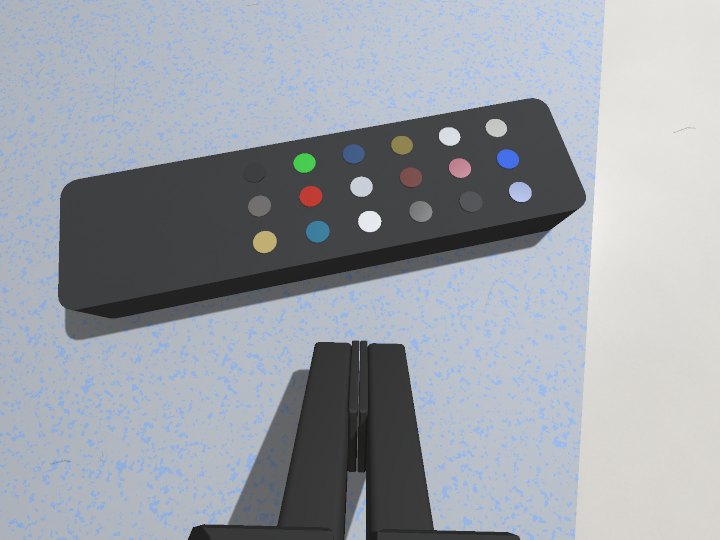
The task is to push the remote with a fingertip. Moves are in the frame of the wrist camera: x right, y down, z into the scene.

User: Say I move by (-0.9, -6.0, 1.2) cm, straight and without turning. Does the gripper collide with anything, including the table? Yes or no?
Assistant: Yes
